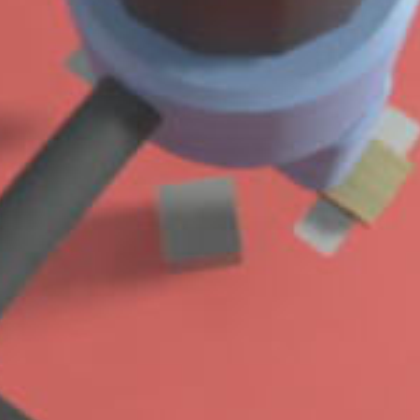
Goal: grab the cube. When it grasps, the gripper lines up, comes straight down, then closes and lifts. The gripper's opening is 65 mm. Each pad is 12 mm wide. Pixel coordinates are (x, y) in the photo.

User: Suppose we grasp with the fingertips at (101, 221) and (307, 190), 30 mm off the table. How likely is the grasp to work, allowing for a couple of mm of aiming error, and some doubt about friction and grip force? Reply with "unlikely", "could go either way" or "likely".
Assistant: unlikely
